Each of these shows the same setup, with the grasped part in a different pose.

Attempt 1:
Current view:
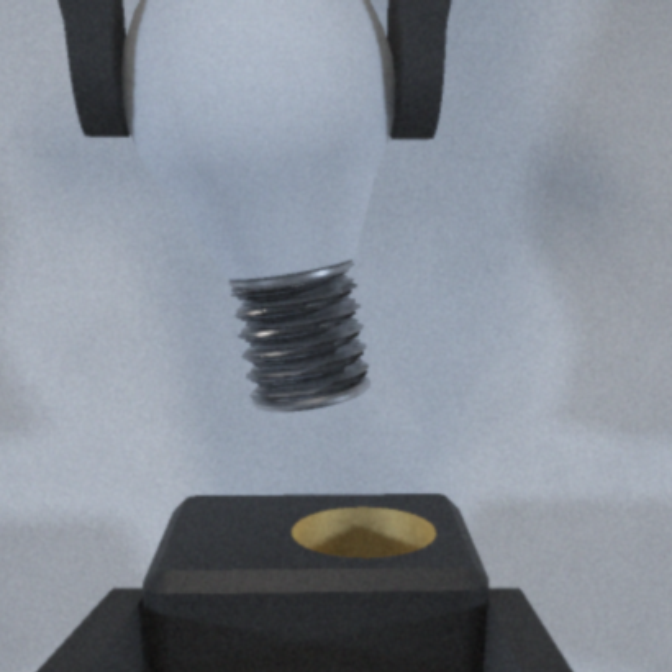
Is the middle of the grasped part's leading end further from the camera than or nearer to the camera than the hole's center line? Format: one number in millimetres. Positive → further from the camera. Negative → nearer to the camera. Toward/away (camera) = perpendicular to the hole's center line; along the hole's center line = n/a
15.8
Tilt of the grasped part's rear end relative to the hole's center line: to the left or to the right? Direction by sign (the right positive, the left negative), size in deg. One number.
-8.8
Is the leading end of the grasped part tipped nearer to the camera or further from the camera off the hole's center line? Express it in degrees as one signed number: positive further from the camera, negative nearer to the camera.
0.8
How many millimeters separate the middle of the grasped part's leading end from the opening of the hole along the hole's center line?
13.8 mm

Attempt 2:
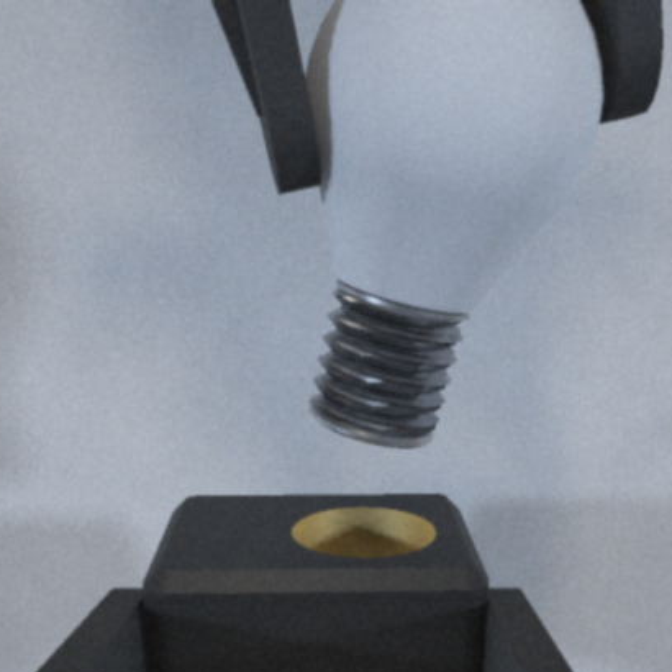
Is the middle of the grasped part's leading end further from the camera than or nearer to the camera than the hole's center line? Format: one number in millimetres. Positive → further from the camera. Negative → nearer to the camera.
5.8
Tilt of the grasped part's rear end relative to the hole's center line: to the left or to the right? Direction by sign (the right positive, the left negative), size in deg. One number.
13.3
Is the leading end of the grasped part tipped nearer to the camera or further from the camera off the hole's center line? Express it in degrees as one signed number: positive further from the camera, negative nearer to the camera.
2.7
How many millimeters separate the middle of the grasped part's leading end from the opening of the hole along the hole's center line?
12.2 mm

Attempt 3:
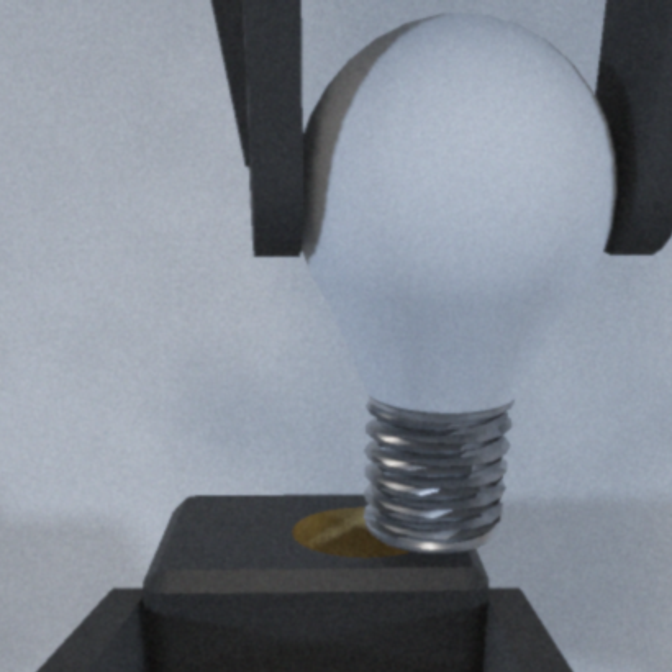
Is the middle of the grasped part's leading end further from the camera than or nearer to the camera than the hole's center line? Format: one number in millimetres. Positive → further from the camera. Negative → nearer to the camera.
-4.4
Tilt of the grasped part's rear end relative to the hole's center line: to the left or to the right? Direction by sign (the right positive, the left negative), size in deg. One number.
0.9
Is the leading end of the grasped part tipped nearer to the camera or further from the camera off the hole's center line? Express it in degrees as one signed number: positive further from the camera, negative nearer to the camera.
4.9
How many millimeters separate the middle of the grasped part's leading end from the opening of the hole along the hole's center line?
2.5 mm

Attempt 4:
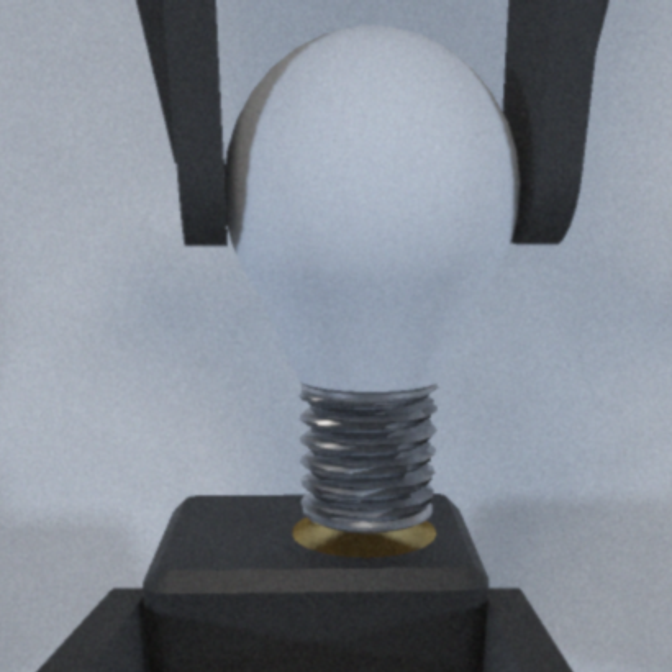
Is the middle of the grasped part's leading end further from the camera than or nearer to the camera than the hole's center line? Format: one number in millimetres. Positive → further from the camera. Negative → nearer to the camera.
0.3
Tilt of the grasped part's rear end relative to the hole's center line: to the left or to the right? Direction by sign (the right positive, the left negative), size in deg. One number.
0.1
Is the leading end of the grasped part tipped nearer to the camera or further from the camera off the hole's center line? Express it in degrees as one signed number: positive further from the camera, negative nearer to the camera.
-0.5
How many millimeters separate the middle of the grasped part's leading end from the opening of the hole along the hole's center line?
2.4 mm

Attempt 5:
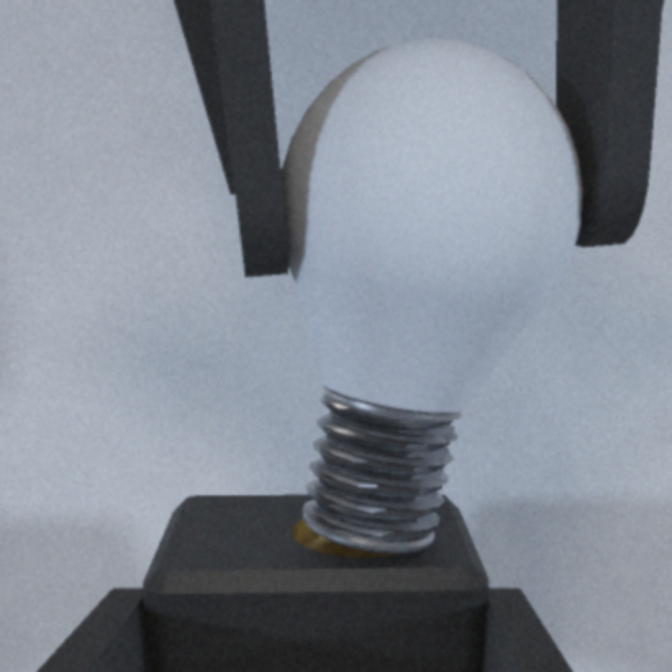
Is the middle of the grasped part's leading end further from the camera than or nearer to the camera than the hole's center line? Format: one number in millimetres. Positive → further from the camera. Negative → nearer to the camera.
-3.7
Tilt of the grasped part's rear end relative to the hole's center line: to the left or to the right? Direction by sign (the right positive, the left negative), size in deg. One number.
9.6
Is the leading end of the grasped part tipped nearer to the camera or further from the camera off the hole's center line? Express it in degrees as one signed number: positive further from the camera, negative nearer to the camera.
-2.0
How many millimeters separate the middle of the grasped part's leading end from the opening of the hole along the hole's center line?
1.5 mm

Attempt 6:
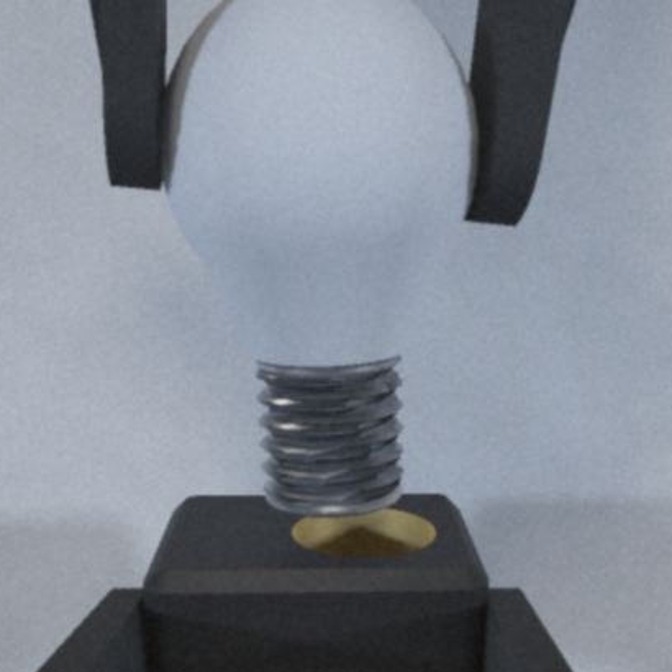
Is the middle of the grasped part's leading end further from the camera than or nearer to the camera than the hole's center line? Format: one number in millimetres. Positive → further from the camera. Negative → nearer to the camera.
-5.3
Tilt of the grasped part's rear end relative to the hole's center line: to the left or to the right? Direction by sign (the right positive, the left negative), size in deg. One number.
-2.0
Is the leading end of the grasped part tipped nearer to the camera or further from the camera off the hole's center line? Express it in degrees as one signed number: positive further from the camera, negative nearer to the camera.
0.3
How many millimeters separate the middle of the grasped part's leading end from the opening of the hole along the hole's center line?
6.4 mm

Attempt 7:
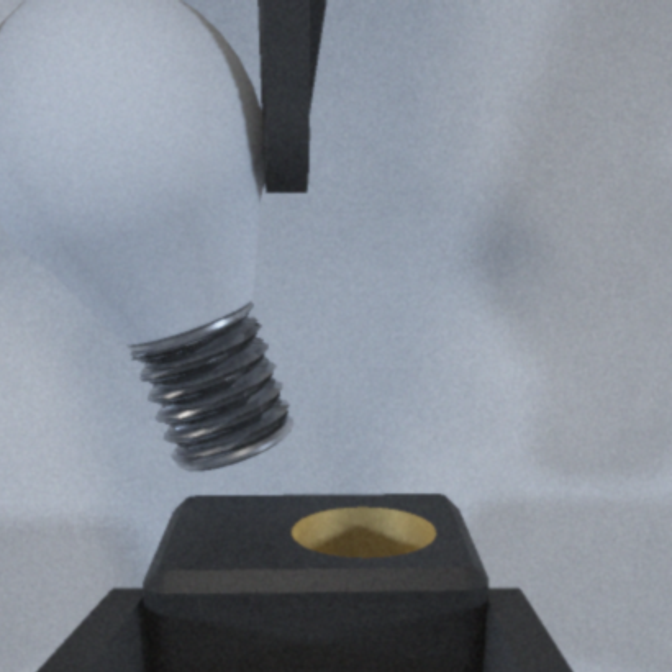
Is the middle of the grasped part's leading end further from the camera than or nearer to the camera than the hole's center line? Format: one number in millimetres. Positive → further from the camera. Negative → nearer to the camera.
8.8
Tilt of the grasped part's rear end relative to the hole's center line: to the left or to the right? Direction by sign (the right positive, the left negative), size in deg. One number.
-17.3
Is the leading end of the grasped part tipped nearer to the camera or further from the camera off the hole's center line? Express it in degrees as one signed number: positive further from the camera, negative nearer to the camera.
2.9
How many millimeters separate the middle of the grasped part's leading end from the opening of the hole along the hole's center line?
9.0 mm
